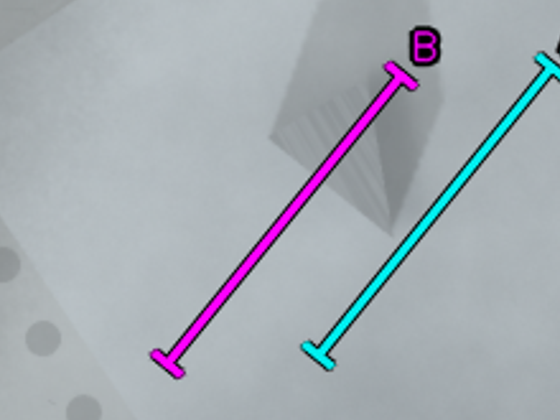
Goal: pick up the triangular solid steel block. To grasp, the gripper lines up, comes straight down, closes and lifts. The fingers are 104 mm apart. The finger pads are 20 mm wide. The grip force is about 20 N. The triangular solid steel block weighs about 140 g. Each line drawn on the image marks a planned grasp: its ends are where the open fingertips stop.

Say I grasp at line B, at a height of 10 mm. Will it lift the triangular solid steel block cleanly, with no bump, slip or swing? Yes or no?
Yes
